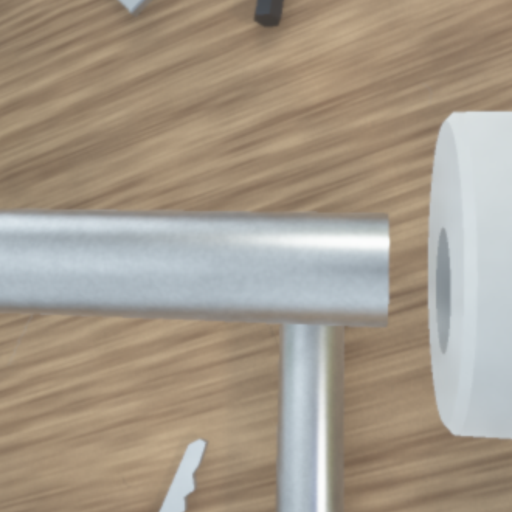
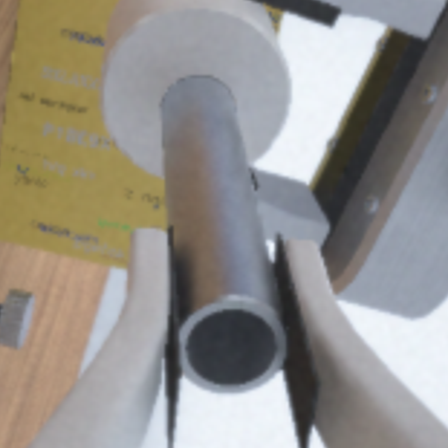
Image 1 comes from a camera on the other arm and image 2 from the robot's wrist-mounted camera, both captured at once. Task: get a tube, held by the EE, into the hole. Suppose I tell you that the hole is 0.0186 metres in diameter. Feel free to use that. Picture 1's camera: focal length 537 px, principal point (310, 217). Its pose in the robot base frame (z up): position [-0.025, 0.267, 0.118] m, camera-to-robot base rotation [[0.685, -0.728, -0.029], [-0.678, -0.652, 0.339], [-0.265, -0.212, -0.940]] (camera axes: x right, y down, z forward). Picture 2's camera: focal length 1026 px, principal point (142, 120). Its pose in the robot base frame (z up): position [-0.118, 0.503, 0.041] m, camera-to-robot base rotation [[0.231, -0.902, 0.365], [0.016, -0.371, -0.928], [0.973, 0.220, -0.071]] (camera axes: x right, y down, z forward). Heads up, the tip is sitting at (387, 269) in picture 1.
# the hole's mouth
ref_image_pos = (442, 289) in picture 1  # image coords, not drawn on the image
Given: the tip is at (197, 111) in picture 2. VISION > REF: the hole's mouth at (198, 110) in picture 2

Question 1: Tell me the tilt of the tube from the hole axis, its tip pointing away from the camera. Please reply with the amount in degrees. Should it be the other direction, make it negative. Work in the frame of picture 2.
0
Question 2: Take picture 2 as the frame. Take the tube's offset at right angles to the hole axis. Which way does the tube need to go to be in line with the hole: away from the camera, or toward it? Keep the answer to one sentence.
It needs to go away from the camera.
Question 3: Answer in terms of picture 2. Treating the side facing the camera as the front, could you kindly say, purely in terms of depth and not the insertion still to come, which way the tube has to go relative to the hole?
Toward the back
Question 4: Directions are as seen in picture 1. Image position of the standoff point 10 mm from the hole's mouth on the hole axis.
(374, 287)
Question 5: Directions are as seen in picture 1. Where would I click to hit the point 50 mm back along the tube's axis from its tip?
(80, 262)
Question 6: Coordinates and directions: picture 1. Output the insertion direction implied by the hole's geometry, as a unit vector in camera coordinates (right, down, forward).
[0.99, 0.01, -0.13]
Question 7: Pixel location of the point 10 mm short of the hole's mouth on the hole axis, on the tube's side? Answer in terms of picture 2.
(200, 126)
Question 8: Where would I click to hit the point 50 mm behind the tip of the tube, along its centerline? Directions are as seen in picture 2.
(211, 207)
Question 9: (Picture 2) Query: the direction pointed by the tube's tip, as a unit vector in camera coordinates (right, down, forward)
[0.00, -0.37, 0.93]
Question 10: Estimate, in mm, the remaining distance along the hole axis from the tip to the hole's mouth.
8.1 mm
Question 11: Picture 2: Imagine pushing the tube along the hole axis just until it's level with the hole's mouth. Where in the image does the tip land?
(196, 98)
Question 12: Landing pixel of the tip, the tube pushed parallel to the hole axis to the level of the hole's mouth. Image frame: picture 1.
(441, 271)
